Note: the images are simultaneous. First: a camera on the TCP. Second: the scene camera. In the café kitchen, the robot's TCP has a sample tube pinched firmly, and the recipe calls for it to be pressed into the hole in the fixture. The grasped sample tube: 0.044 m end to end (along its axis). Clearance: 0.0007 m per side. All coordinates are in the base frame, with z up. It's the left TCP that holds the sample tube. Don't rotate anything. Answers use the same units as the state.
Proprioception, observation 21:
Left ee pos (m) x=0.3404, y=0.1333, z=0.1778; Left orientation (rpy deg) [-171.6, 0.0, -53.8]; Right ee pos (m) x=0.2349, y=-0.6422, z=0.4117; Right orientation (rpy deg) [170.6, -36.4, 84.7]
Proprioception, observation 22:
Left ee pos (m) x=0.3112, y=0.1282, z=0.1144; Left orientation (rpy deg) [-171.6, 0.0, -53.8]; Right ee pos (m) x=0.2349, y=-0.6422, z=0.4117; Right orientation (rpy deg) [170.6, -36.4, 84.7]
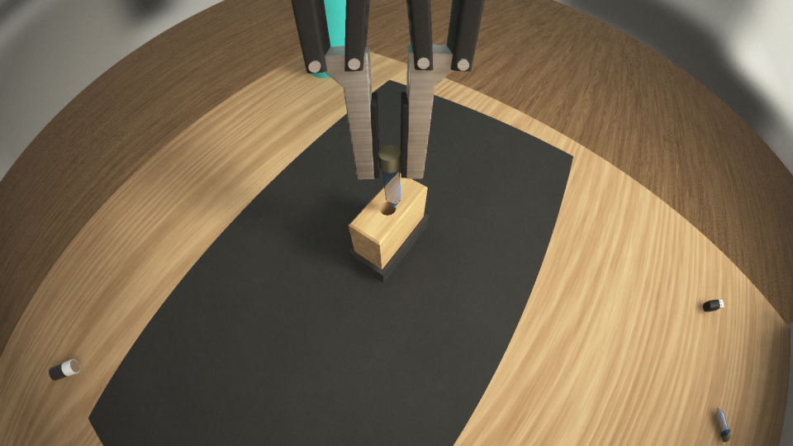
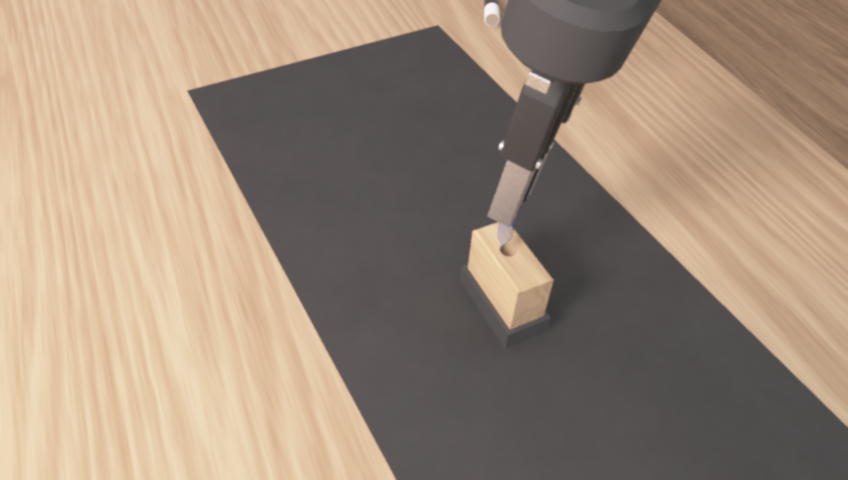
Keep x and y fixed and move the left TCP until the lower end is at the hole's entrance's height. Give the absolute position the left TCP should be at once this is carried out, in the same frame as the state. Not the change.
x=0.3112, y=0.1282, z=0.1082
